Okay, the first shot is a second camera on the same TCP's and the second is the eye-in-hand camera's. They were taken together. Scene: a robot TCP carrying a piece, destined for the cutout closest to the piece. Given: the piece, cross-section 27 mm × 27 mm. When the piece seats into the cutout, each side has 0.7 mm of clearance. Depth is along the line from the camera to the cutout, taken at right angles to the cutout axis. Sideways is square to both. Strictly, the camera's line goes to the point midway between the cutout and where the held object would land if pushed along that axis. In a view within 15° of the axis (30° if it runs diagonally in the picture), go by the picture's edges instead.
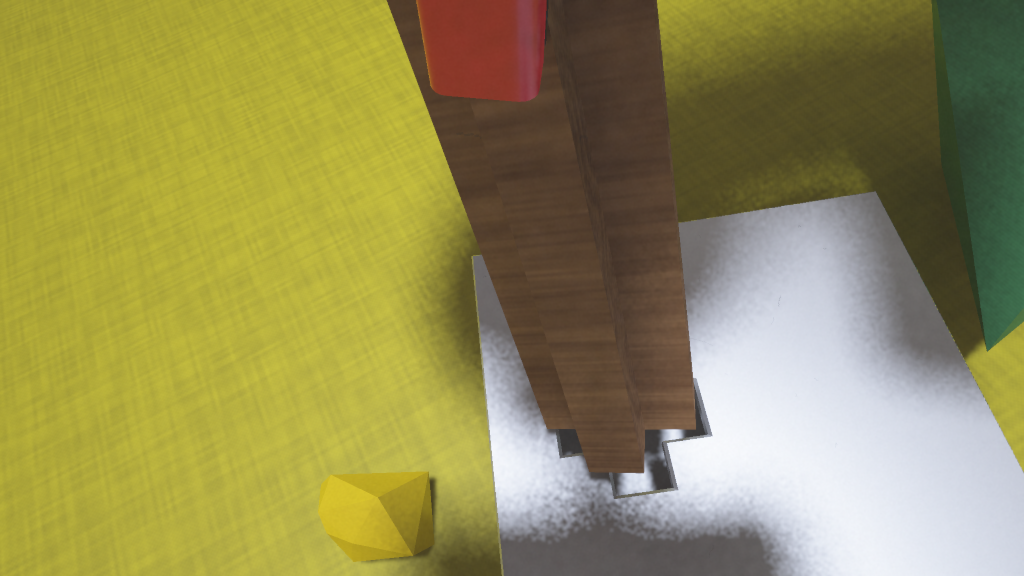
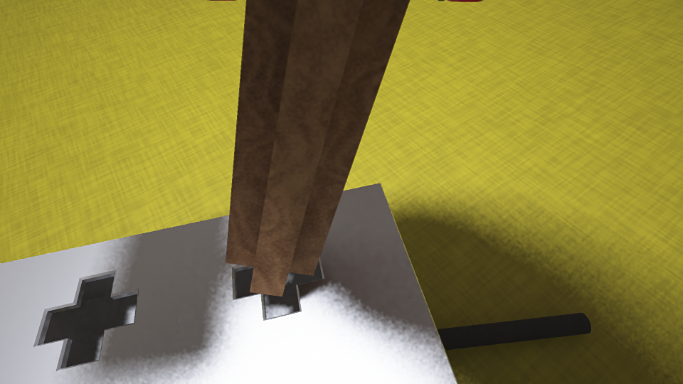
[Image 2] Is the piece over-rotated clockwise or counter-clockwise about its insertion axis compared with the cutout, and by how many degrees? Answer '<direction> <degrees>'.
clockwise 13.3

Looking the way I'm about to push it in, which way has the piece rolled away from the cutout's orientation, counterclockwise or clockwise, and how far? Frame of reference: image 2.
Clockwise, 13.3°.

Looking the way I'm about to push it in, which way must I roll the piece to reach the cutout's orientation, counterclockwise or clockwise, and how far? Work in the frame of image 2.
Counterclockwise, 13.3°.

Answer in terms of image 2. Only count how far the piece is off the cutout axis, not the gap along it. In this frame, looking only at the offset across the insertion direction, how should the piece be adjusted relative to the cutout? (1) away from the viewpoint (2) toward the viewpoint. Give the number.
2

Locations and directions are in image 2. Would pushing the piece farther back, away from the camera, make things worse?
Yes

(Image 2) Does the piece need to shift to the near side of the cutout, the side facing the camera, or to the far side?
near

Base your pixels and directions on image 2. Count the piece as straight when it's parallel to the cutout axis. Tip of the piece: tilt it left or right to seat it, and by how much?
Right by 20.8°

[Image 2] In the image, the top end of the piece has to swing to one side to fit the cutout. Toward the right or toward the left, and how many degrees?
Toward the left, 20.8°

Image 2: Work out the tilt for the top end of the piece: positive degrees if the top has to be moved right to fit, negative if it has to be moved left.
-20.8°
